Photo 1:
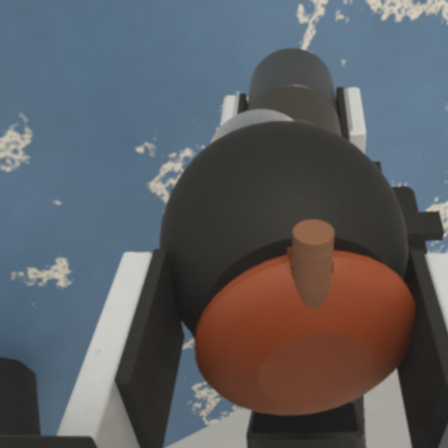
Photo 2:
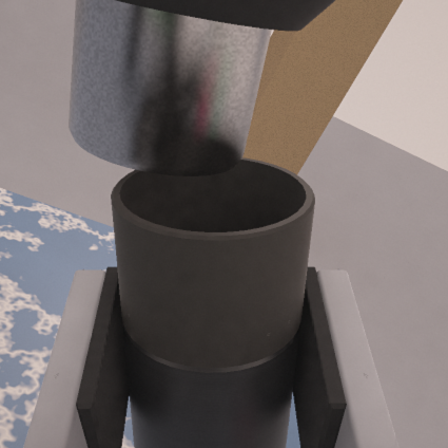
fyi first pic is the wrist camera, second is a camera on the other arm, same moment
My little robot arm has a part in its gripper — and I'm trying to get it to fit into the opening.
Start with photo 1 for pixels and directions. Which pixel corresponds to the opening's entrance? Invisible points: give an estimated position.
(292, 168)
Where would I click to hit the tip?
(258, 155)
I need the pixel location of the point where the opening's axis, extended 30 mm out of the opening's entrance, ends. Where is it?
(292, 237)
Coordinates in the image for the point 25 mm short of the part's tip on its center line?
(272, 207)
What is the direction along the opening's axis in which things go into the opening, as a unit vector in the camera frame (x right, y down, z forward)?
[0.03, -0.65, 0.76]
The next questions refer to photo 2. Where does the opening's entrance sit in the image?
(213, 189)
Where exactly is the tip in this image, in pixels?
(157, 143)
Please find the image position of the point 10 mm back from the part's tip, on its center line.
(166, 77)
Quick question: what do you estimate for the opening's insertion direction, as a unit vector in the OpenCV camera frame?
[-0.01, 0.86, 0.51]
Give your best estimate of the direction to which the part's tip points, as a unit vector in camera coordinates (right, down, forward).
[-0.19, 0.86, 0.47]
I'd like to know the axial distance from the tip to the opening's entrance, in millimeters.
4.3
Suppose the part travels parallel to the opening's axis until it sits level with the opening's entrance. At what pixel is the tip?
(158, 170)
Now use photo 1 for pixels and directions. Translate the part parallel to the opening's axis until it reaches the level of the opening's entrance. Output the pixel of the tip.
(258, 147)
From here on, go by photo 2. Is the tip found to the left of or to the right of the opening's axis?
Left
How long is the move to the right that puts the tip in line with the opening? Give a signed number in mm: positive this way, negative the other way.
8.3
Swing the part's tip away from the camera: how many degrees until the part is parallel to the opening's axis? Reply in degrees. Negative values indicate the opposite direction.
1.0
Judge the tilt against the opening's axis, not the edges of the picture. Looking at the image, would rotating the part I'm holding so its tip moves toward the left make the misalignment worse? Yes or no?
Yes
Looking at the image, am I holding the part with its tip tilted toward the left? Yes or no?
Yes
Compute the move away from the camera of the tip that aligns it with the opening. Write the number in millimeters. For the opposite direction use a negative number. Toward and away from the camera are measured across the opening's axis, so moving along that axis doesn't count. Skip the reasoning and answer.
-7.8
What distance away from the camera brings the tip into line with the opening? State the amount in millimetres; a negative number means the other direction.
-7.8
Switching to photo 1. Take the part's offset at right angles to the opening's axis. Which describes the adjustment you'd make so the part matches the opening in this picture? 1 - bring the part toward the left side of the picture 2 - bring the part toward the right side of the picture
2
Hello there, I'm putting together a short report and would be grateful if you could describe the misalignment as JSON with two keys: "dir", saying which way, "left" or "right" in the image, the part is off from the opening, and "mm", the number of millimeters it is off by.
{"dir": "left", "mm": 9.4}
